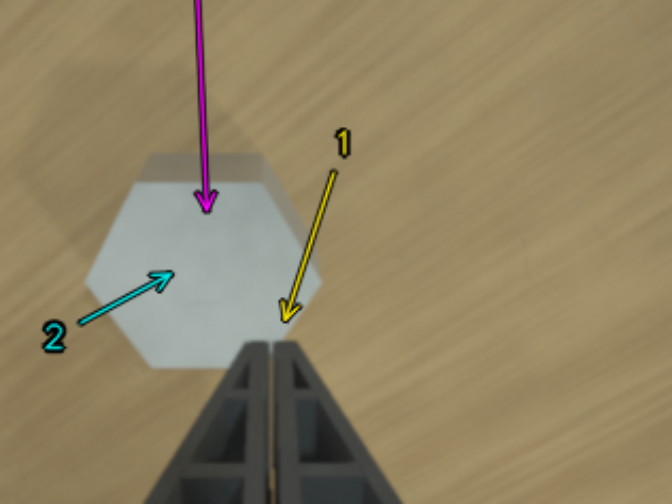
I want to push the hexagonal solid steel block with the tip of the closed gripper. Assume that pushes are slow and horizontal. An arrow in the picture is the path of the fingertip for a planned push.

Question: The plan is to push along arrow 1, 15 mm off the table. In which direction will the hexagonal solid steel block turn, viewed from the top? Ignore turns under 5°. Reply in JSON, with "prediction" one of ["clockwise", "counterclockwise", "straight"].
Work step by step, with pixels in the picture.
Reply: The push goes from (333, 172) to (285, 319).
In the picture, it goes mostly down.
The center of mass is at (206, 261).
The push's line passes right of the center of mass.
Pushing down, right of the center of mass, turns it clockwise.
Answer: {"prediction": "clockwise"}
